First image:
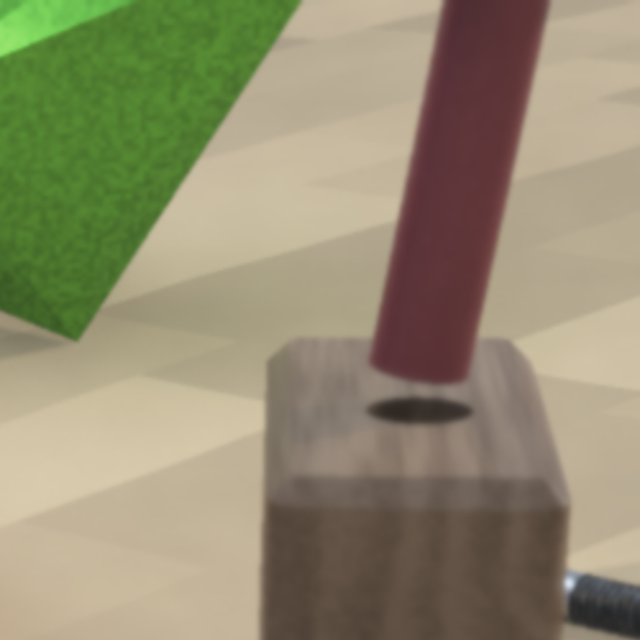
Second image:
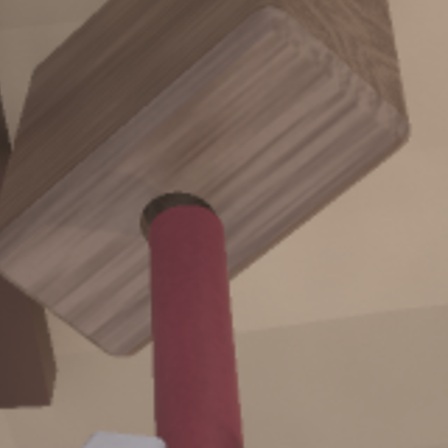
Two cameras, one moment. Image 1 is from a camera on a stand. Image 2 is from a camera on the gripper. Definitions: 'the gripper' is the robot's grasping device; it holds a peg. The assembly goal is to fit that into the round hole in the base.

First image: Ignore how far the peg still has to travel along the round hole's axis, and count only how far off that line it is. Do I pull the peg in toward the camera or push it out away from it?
Pull it in toward the camera, 1.4 mm.
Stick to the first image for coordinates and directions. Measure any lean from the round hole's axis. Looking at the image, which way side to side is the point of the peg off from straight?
Left
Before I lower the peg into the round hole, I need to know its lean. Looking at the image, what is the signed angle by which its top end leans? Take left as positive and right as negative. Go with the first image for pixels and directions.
-9°
